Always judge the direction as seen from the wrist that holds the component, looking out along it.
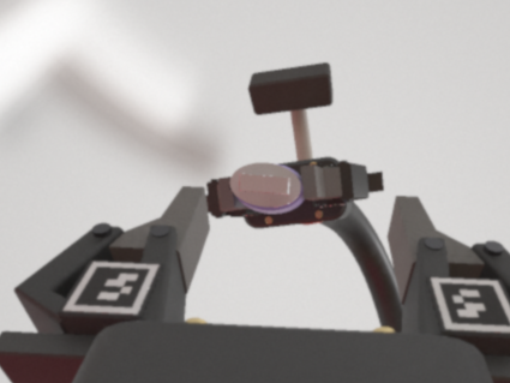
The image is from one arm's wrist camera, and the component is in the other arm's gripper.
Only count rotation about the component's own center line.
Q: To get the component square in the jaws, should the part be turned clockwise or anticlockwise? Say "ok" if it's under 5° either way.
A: Clockwise
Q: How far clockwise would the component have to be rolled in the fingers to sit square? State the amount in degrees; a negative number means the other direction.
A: 12
